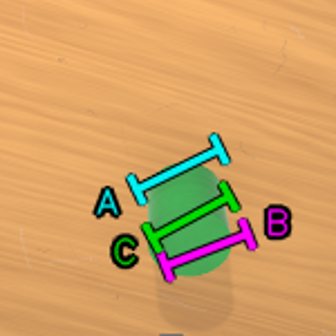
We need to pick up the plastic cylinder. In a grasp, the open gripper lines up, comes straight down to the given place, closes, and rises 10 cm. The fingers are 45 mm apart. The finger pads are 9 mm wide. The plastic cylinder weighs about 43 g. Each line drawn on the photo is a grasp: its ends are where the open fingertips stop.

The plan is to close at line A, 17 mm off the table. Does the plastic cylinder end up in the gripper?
No.
